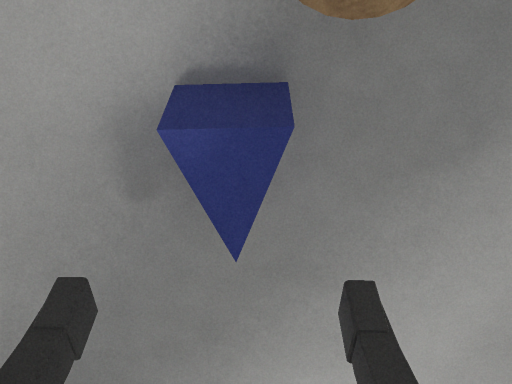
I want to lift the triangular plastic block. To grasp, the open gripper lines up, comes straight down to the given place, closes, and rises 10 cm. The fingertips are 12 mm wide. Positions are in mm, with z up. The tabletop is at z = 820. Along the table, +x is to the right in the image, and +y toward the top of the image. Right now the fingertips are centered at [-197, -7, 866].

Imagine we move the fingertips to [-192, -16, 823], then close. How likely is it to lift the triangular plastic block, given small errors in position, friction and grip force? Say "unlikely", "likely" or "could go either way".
could go either way
